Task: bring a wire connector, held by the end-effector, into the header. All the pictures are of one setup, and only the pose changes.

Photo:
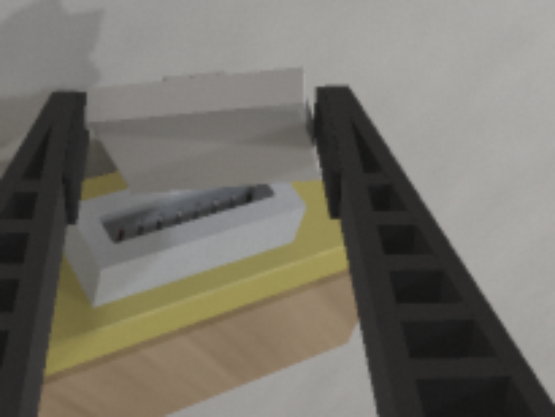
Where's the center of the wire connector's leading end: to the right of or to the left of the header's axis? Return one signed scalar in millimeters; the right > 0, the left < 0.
4.8
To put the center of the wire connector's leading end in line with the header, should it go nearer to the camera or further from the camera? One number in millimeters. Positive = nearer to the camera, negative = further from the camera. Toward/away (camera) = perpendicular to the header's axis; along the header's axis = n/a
-1.2
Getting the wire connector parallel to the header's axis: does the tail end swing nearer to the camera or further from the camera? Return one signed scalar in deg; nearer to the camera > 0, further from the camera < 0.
-19
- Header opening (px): x=190, y=205
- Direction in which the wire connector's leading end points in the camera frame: [0.24, 0.60, 0.77]

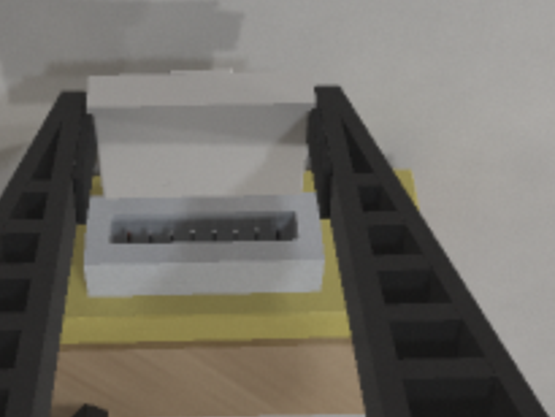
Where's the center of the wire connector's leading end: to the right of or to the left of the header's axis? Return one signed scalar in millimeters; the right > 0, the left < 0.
0.0
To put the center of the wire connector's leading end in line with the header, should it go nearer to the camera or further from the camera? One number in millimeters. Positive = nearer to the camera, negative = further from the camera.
0.0
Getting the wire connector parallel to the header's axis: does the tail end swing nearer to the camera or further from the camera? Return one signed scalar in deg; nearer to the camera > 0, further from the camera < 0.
0
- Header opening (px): x=203, y=227
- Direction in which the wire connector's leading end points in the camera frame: [0.00, 0.71, 0.71]

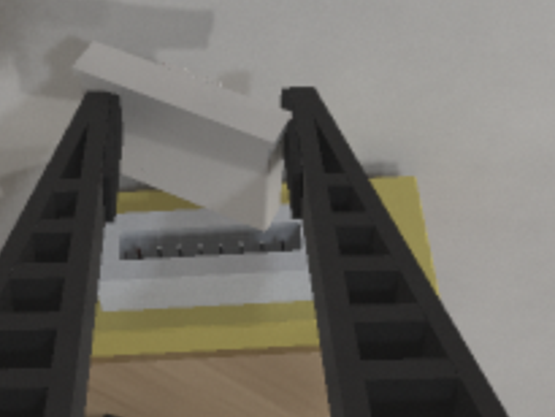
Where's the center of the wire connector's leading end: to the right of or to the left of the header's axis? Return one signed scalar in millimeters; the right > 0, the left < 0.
-3.7
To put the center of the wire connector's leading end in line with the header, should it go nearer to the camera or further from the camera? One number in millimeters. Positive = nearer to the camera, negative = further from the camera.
-1.6
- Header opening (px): x=209, y=241
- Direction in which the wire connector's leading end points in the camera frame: [0.00, 0.71, 0.71]

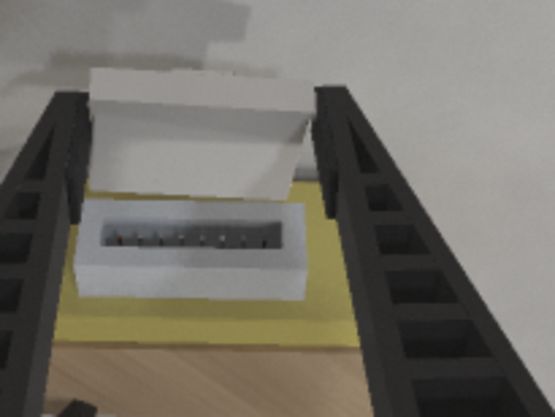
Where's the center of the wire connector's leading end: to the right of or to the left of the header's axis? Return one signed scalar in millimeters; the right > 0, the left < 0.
-0.2
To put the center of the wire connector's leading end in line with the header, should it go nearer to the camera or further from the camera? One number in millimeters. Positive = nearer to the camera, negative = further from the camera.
-2.5
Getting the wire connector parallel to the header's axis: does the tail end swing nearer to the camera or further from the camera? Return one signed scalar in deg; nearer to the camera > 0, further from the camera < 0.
-1
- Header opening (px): x=191, y=233
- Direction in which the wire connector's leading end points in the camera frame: [-0.12, 0.69, 0.71]

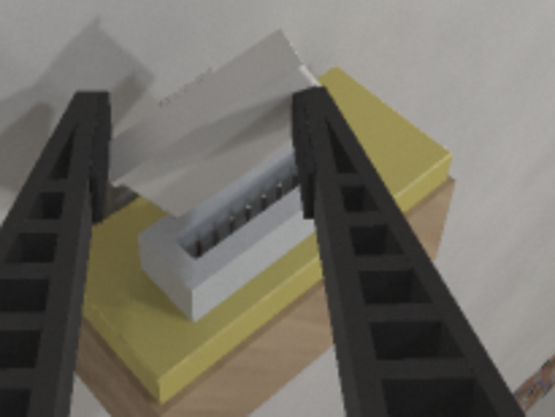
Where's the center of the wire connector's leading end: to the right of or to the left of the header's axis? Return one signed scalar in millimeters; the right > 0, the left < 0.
-1.6
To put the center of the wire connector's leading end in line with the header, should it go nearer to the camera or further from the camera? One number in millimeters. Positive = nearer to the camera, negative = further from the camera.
1.7
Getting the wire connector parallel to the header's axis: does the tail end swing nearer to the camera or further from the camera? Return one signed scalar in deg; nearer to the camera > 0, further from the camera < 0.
-21
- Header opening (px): x=256, y=196
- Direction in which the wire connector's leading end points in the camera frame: [0.38, 0.40, 0.84]
